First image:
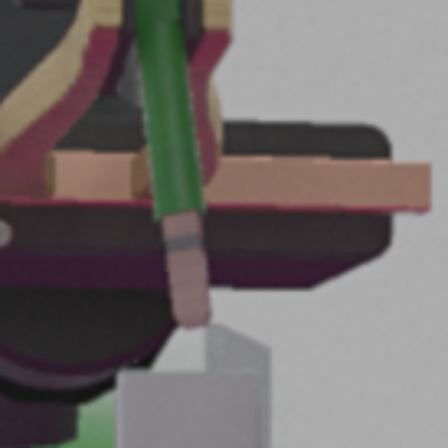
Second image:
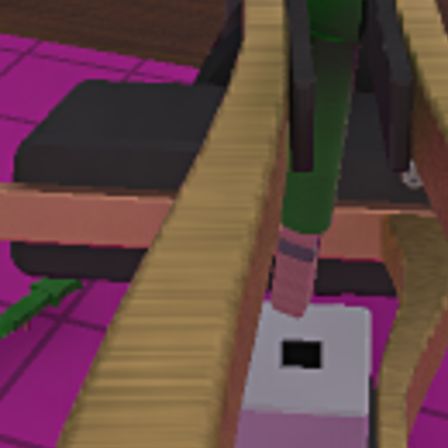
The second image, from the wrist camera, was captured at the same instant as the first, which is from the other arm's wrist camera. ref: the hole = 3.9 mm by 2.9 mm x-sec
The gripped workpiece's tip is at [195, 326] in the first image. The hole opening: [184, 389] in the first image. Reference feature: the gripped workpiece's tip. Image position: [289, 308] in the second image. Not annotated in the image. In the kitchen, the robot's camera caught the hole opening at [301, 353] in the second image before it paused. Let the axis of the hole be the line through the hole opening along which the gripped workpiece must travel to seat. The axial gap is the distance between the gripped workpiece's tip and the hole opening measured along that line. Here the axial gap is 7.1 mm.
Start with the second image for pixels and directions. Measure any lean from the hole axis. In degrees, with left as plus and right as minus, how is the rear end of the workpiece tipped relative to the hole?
-6°
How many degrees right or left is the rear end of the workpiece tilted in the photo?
6° right.
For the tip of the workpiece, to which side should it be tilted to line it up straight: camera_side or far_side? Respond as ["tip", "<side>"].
["tip", "far_side"]
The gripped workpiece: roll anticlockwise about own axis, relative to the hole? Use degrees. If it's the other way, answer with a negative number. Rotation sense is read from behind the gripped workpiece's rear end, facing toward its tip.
-16
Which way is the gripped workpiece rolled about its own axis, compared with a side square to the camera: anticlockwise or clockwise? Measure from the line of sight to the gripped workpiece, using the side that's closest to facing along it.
Clockwise
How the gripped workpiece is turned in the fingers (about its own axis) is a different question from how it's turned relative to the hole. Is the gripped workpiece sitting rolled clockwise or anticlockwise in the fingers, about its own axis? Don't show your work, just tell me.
Clockwise
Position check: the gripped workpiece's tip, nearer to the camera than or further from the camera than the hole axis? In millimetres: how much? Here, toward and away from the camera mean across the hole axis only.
0 mm
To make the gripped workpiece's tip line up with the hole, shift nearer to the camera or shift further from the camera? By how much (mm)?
0 mm
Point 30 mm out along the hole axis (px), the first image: [178, 134]
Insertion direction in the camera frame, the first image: [0.00, 0.94, -0.35]
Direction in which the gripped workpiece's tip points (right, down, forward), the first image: [0.10, 0.95, -0.28]
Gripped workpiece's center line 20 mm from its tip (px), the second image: [312, 156]
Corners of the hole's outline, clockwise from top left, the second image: [283, 340], [320, 343], [319, 367], [281, 364]
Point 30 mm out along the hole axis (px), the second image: [305, 140]
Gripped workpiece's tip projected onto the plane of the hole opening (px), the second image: [289, 354]
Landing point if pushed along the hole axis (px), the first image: [196, 389]
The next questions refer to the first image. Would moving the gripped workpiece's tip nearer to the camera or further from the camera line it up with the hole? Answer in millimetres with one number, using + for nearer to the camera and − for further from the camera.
0
